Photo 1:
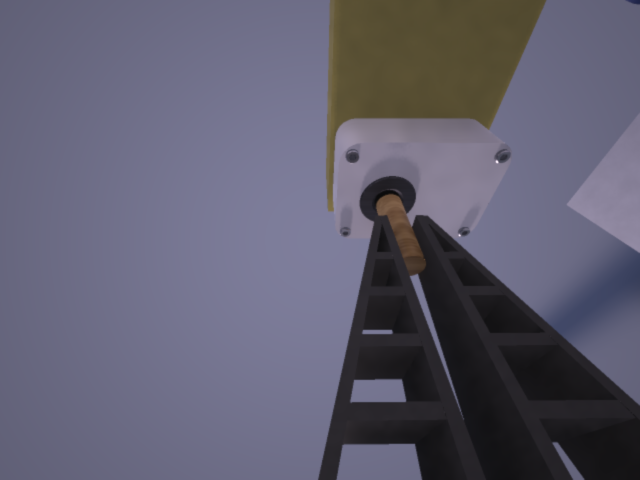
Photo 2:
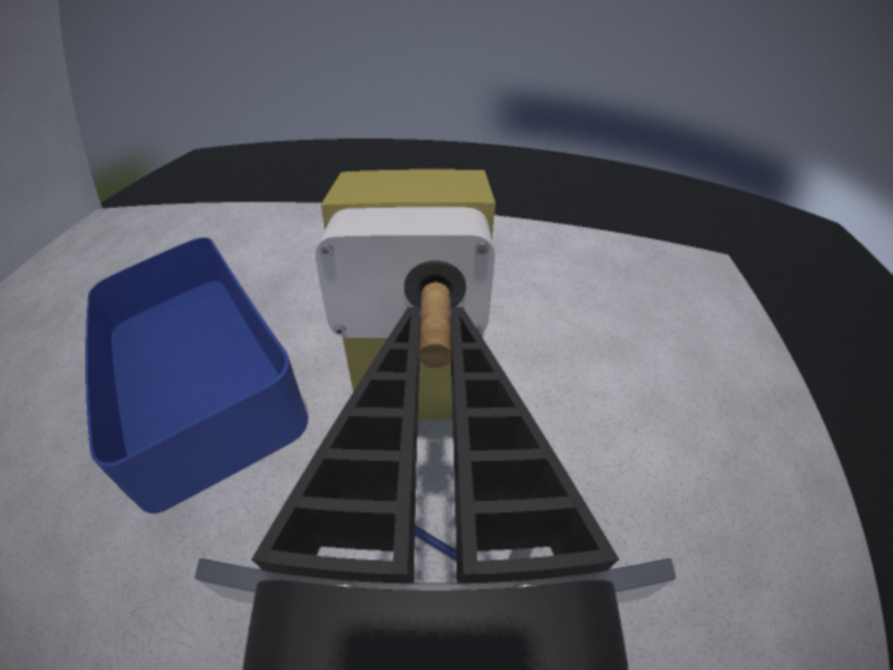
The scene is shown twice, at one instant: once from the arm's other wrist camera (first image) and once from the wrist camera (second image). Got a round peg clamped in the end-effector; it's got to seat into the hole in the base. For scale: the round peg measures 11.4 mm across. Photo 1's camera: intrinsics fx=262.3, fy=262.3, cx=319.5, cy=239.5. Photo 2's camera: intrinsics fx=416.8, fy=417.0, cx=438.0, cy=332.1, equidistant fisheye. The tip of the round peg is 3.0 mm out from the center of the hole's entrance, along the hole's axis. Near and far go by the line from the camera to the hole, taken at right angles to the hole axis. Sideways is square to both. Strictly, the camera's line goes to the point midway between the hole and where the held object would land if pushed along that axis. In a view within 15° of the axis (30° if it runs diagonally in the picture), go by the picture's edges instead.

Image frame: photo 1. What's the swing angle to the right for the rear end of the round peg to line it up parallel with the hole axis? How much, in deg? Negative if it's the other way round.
0

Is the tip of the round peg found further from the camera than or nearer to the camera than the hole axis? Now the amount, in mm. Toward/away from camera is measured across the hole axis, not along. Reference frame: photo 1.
0.7 mm nearer

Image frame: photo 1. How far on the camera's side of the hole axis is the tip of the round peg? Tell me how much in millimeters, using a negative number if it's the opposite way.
0.7
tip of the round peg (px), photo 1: (388, 204)
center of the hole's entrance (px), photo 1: (387, 202)
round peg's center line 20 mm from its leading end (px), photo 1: (398, 233)
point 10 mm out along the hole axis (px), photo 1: (392, 215)
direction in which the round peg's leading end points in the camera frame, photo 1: [-0.02, -0.69, 0.72]
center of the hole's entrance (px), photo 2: (435, 289)
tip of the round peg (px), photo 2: (435, 294)
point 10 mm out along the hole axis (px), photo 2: (435, 303)
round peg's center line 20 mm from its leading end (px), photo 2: (435, 324)
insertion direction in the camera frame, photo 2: [0.00, -0.64, 0.76]
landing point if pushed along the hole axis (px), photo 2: (435, 290)
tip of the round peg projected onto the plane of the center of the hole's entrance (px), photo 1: (387, 201)
